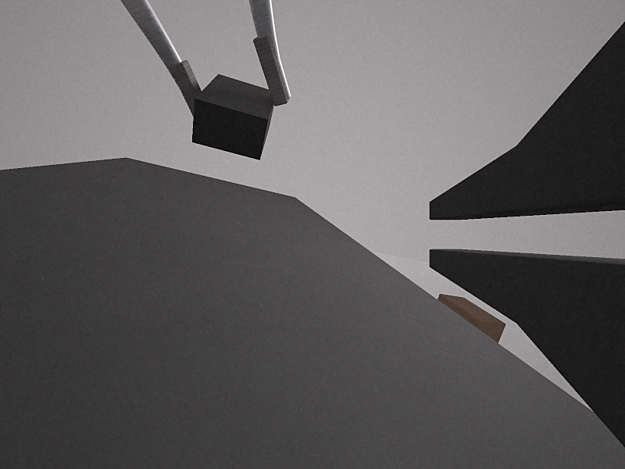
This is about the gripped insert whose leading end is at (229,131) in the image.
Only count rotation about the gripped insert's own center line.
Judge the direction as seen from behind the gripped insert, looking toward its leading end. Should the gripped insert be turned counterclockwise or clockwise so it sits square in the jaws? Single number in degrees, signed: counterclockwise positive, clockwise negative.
-32
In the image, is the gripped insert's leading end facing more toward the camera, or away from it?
toward
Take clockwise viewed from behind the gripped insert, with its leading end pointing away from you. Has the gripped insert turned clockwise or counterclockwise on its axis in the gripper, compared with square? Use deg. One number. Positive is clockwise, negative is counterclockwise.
-32
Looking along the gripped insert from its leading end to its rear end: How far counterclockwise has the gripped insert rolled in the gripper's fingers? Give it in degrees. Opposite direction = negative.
-32
